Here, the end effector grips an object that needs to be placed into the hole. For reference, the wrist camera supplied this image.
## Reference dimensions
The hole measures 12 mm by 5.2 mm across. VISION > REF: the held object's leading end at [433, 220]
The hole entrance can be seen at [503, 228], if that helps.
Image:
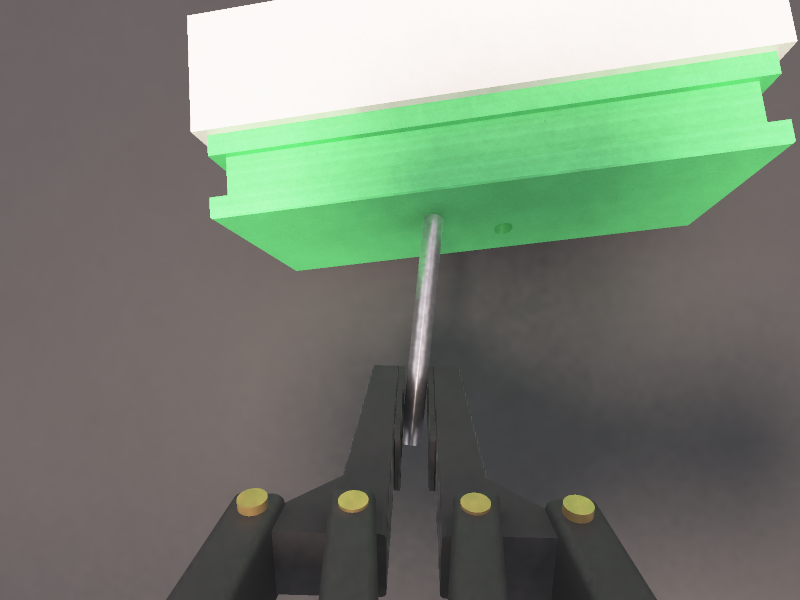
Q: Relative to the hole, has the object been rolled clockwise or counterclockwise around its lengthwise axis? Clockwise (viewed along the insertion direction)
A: clockwise

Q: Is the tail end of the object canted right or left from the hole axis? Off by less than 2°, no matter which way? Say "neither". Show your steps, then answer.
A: Tip at [433, 220]
50 mm back along its center line: [412, 426]
If it were straight, that would be at [453, 426]
The difference has a component of 41.0 px left
At about 4.25 px/mm, that's 41.0 / 4.25 = 9.6 mm
Its tail end leans asin(9.6 / 50) = 11° that way, so its tip points right
Answer: left

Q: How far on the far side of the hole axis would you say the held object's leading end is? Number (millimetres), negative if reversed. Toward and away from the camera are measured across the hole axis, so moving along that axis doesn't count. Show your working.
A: Tip at [433, 220], hole at [503, 228]
Gap along the axis ≈ 1.5 mm
Pushed straight in, it lands at [432, 214]
Its miss has a component of 22.6 px towards the camera
Scale that way ≈ 1.05 px/mm
Offset = 22.6 / 1.05 = 21.5 mm
Answer: -21.5

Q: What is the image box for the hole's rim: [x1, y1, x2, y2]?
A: [493, 222, 512, 234]

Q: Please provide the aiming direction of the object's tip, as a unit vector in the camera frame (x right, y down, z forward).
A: [0.10, -0.99, 0.14]

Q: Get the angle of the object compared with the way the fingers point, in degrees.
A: 64
